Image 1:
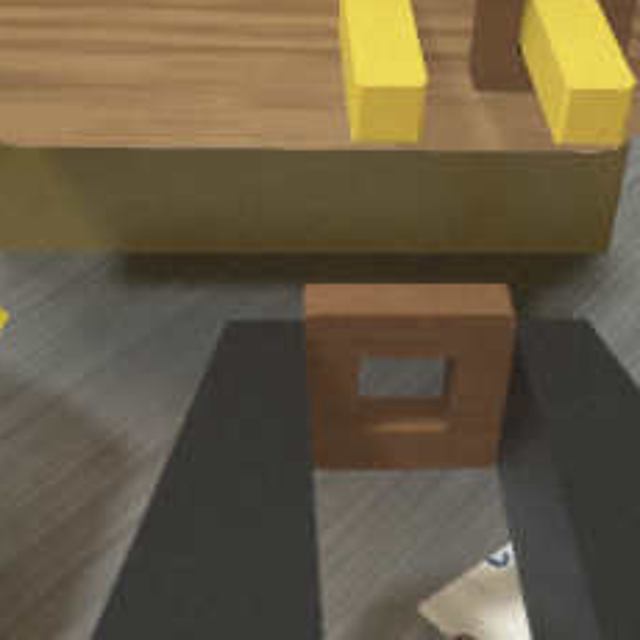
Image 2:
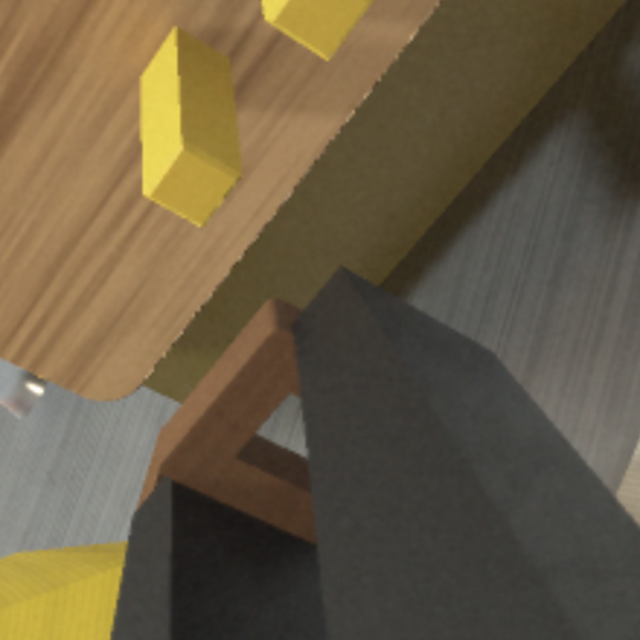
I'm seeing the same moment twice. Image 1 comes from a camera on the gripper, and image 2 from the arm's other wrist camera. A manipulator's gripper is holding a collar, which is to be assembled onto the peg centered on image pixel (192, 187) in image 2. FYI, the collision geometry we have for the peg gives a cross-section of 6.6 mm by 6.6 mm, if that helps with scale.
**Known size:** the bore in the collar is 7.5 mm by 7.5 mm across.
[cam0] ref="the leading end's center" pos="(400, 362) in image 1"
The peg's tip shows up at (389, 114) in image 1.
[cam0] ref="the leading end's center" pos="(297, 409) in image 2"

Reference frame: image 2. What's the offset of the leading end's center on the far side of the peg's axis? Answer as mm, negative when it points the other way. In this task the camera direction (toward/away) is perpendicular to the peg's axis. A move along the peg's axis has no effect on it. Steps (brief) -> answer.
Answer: Image 2: leading end at (297, 409), peg at (192, 187)
Image 1: leading end at (400, 362), peg at (389, 114)
Let g be the gap along the axis, d the offset away from image 2's camera, and s the offset to the right in image 2
s ≈ 6.9 mm
In image 2 it looks 17.6 mm out along the axis: 0.5 g + 0.86 d - 0.05 s = 17.6
In image 1 it looks -2.5 mm across the axis (right is positive): -0.89 d + 0.45 s = -2.5
Solving: g = 25.1 mm, d = 6.3 mm
Answer: 6.3
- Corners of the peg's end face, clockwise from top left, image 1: (360, 85), (421, 86), (417, 141), (357, 140)
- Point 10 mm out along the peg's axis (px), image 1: (398, 170)
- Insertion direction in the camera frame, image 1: [-0.07, -0.66, 0.75]
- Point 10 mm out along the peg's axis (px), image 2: (196, 248)
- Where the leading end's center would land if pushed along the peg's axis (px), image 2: (273, 239)
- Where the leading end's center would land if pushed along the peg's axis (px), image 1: (377, 200)
